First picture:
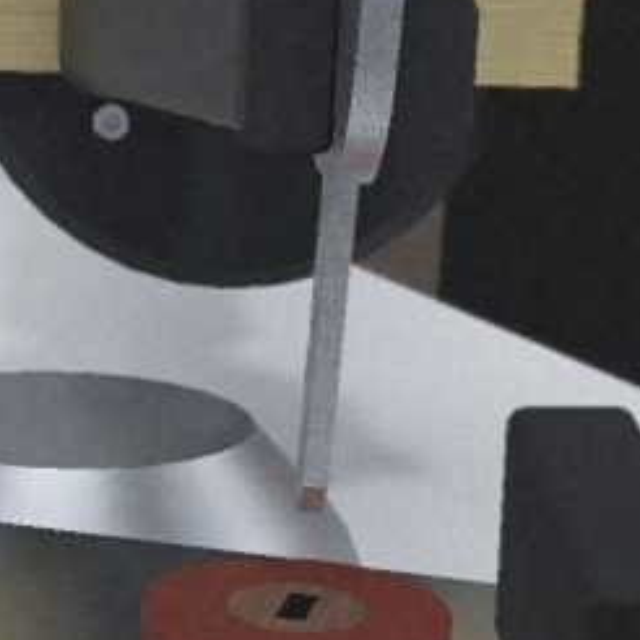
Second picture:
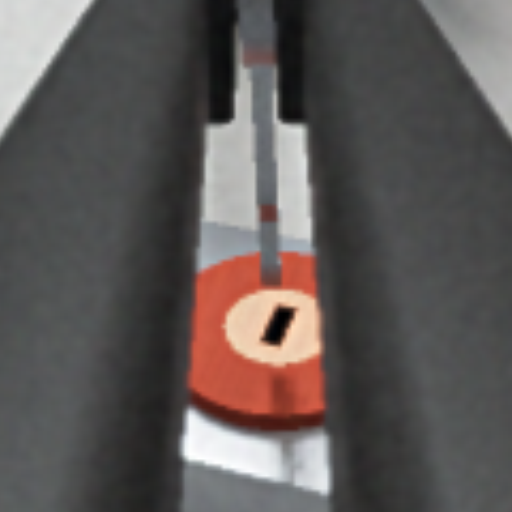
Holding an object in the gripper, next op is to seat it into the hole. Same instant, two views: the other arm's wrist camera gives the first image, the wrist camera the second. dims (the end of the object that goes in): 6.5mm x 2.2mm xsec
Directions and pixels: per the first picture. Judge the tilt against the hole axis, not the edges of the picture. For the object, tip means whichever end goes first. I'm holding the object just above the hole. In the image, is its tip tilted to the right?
No

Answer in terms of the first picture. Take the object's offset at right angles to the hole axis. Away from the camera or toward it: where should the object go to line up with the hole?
Toward it
